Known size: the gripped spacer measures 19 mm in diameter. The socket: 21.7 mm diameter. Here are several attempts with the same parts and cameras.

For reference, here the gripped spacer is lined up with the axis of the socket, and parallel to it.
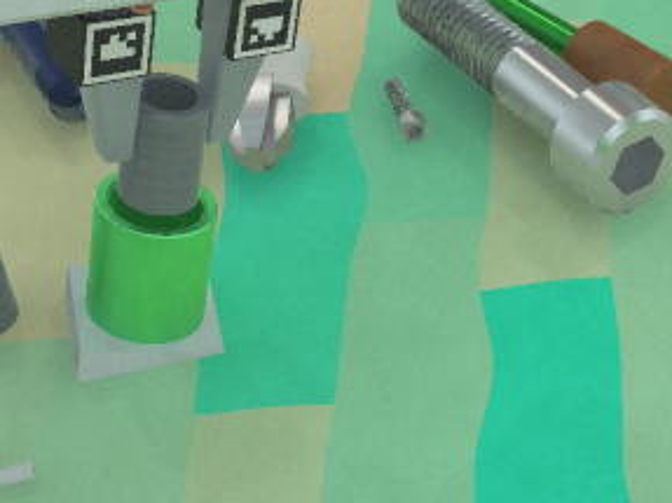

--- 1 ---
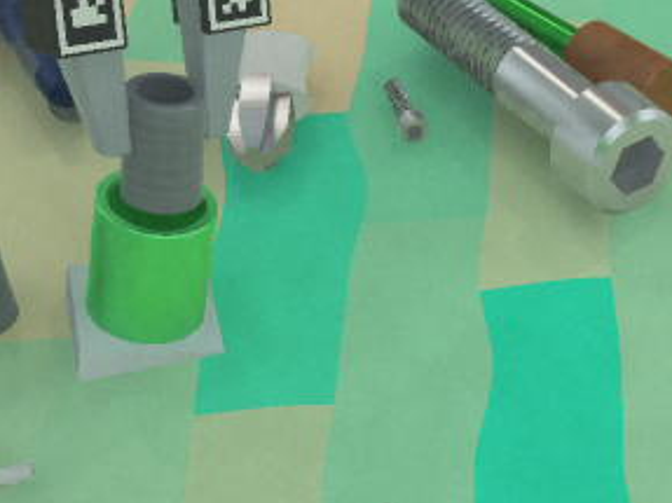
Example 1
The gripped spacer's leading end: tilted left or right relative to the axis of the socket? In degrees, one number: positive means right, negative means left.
4

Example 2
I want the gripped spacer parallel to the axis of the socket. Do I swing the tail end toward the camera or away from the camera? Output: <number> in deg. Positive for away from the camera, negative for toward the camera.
-6

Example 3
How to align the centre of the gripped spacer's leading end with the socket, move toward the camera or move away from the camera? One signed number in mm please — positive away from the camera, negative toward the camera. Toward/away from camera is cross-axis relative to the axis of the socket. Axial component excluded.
-0.8
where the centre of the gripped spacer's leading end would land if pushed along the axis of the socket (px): [160, 198]
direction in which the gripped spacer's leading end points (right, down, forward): [-0.19, 0.79, 0.58]

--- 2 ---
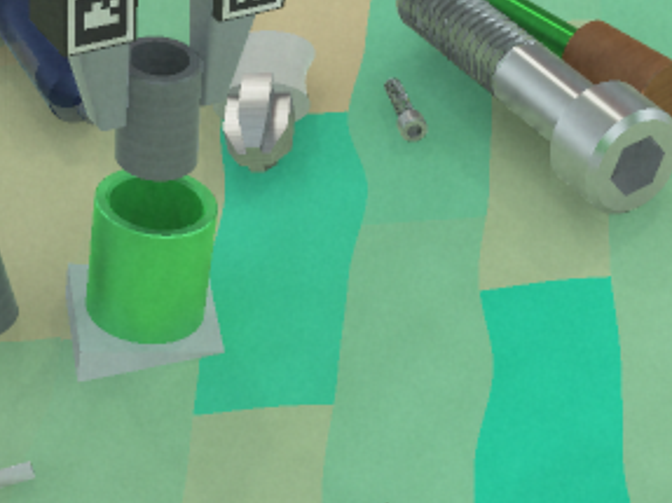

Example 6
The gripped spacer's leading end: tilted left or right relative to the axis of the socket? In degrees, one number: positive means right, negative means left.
3

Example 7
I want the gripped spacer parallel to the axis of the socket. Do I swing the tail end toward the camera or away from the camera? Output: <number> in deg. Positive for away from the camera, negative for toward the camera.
2

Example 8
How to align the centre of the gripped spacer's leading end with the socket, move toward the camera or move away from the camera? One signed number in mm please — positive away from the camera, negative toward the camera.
-1.8
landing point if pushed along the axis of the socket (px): [152, 195]
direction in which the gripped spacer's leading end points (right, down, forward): [-0.22, 0.70, 0.68]

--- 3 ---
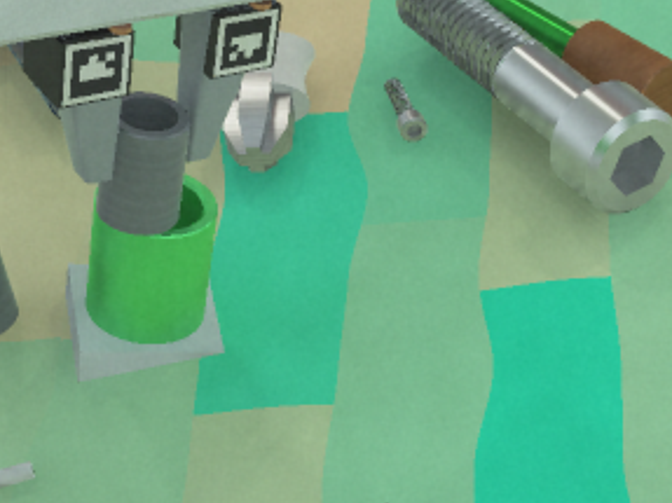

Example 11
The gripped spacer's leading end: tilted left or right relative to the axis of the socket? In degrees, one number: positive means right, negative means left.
0

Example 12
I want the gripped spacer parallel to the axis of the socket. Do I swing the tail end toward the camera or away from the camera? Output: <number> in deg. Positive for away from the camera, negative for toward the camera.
0

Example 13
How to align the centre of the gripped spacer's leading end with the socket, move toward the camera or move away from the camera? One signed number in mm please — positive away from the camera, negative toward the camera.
5.4
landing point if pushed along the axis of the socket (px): [137, 211]
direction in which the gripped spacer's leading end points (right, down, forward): [-0.28, 0.72, 0.64]

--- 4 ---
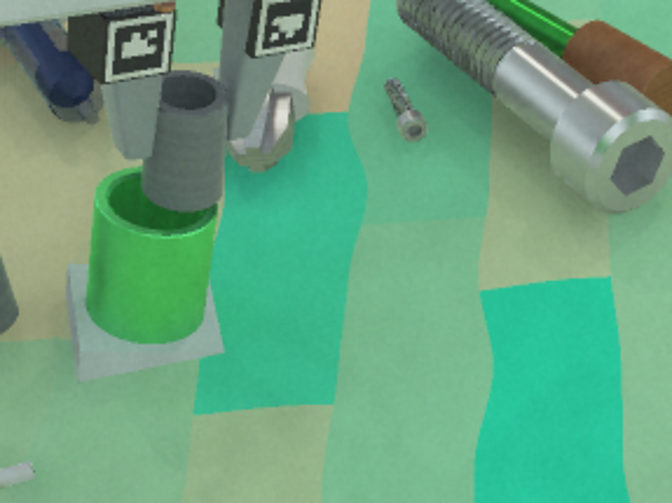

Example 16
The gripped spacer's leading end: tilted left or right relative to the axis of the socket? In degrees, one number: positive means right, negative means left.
3

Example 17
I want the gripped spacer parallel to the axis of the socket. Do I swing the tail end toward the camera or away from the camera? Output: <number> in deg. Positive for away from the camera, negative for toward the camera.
2

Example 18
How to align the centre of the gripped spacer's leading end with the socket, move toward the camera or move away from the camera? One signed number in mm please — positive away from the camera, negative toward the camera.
-4.3
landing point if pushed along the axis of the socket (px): [182, 193]
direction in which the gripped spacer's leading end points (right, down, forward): [-0.22, 0.70, 0.67]

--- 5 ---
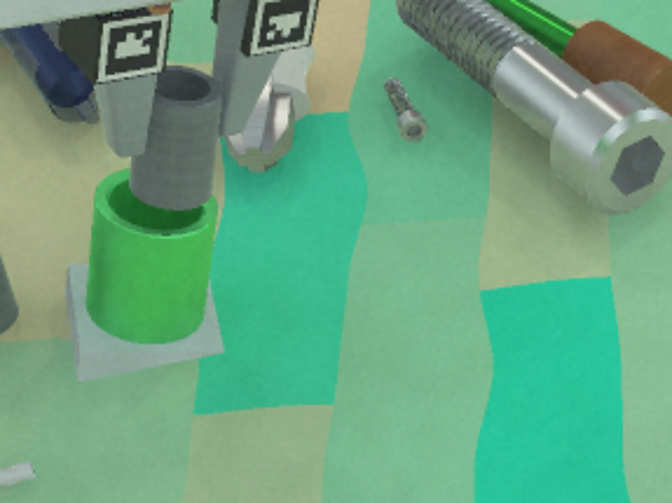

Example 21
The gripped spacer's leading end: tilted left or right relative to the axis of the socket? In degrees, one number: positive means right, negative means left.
1

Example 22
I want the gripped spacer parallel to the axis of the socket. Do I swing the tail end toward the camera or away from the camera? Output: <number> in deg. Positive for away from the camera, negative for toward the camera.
-3

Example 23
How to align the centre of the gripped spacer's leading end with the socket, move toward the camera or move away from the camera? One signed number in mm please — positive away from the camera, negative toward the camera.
5.3
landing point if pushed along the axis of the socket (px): [167, 215]
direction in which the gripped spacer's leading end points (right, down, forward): [-0.24, 0.76, 0.60]

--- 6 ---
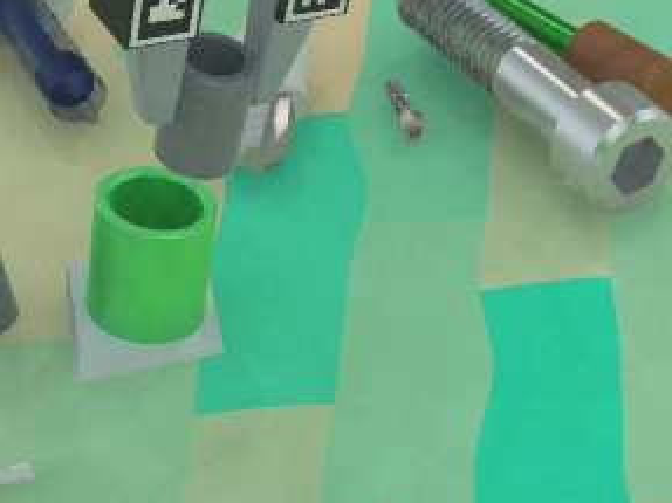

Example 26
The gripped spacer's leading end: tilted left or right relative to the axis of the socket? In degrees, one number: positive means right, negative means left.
-3

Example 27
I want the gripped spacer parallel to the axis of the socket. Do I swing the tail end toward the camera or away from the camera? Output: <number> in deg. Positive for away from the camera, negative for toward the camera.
5

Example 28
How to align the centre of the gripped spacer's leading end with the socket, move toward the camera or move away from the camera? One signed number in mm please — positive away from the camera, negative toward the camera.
11.5
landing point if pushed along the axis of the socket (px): [186, 233]
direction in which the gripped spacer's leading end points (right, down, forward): [-0.33, 0.66, 0.67]

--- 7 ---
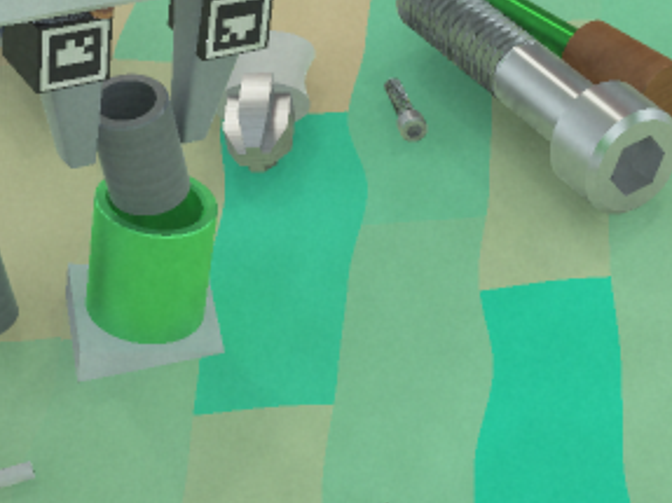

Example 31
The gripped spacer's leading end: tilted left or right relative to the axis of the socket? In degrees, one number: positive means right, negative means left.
15

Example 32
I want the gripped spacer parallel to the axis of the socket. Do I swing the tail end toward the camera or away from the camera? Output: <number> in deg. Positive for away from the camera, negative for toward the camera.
9

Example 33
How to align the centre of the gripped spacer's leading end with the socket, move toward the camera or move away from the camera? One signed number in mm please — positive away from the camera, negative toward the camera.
-0.7
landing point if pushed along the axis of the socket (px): [148, 197]
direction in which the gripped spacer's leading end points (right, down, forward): [-0.04, 0.61, 0.79]
